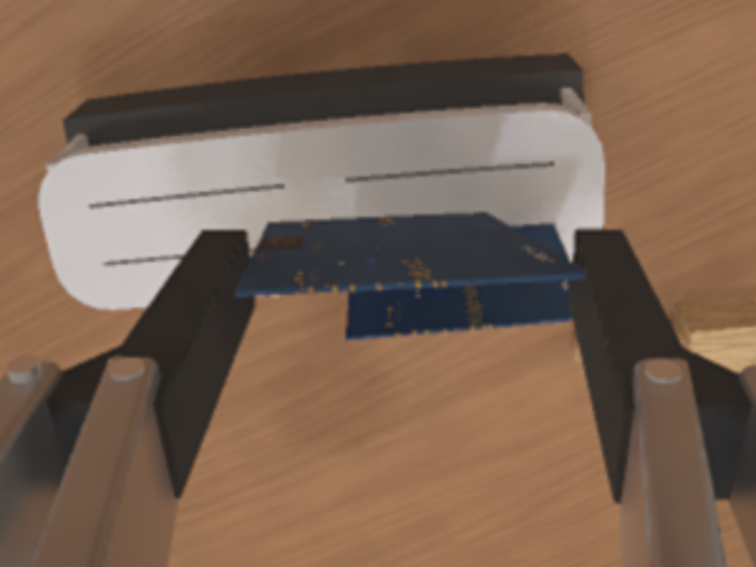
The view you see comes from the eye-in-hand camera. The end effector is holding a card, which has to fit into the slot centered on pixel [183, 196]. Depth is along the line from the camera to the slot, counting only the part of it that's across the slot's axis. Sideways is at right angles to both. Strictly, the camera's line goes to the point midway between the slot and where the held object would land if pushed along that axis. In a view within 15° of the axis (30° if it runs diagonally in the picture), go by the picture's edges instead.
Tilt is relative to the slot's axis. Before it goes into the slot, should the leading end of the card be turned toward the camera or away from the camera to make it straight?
toward

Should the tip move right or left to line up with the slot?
Left

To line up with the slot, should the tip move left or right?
Left

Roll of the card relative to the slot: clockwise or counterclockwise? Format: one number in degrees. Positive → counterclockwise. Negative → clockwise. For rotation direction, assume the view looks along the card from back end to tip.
-4

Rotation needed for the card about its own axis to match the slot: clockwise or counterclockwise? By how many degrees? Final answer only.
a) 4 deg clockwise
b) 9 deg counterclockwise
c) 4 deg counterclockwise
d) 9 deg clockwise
c

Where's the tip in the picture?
(377, 218)

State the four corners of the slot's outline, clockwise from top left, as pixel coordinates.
(91, 203), (280, 183), (281, 188), (92, 208)

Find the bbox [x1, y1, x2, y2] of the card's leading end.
[273, 211, 480, 225]

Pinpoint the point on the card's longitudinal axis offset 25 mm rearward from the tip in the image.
(385, 231)

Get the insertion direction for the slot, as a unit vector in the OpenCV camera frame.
[-0.07, -0.45, 0.89]

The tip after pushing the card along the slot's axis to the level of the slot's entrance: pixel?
(378, 196)

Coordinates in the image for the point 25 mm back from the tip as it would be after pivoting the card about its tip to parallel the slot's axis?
(377, 261)

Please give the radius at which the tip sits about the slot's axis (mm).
52
